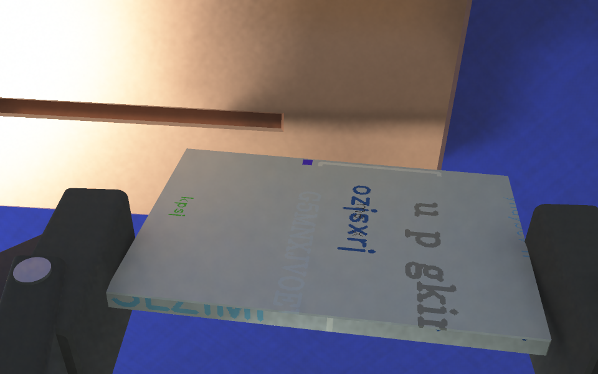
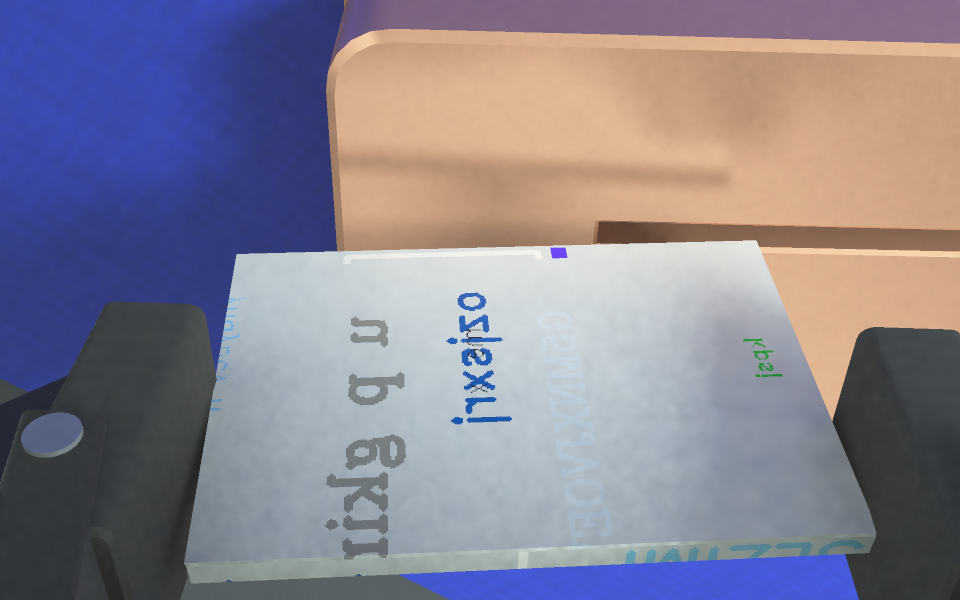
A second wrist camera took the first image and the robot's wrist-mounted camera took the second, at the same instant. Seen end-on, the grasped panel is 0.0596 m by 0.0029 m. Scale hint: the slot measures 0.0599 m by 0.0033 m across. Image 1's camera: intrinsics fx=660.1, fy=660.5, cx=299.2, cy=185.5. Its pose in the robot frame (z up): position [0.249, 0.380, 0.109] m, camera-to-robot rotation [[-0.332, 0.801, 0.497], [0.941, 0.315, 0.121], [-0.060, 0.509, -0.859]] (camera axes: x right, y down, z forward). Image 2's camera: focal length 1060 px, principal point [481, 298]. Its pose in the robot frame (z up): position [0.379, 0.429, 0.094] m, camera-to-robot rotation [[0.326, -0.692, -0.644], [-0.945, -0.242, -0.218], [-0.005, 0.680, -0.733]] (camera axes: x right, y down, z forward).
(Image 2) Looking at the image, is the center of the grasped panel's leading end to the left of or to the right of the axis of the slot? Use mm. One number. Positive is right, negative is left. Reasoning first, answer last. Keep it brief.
Leading end at [499, 255], slot at [837, 240]
Gap along the axis ≈ 9.6 mm
Pushed straight in, it lands at [499, 209]
Its miss has a component of 321.4 px left
Scale that way ≈ 8.23 px/mm
Offset = 321.4 / 8.23 = 39.1 mm
Answer: -39.1
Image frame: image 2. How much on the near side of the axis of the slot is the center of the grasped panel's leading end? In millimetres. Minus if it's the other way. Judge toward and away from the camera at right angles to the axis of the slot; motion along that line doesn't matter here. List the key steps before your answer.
Image 2: leading end at [499, 255], slot at [837, 240]
Image 1: leading end at [343, 168], slot at [129, 114]
Let g be the gap along the axis, d the offset away from image 2's camera, and s the offset to the right in image 2
s ≈ -39.0 mm
In image 2 it looks -13.5 mm out along the axis: 0.63 g + 0.76 d + 0.17 s = -13.5
In image 1 it looks -10.3 mm out along the axis: 0.56 g - 0.54 d + 0.63 s = -10.3
Solving: g = 9.3 mm, d = -16.8 mm
Answer: 16.8
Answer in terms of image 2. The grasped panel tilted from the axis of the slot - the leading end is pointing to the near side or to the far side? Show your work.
Leading end at [499, 255]
30 mm back along its center line: [525, 456]
If it were straight, that would be at [503, 445]
The difference has a component of 17.4 px to the far side
At about 7.72 px/mm, that's 17.4 / 7.72 = 2.3 mm
Its rear end leans asin(2.3 / 30) = 4° that way, so its leading end points to the near side
Answer: near side
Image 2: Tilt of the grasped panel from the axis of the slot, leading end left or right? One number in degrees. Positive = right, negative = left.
-3
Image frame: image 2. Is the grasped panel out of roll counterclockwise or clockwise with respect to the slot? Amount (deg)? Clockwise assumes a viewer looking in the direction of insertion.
counterclockwise, 1°
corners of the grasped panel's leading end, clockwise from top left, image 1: [186, 147], [507, 175], [504, 188], [187, 161]
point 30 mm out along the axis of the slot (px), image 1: [79, 205]
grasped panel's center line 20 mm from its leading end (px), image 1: [333, 230]
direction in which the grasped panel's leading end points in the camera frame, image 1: [0.13, -0.52, 0.84]
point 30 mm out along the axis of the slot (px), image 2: [913, 408]
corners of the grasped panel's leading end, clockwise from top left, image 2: [236, 252], [755, 239], [751, 258], [240, 272]
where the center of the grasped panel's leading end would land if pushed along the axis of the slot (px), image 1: [343, 141]
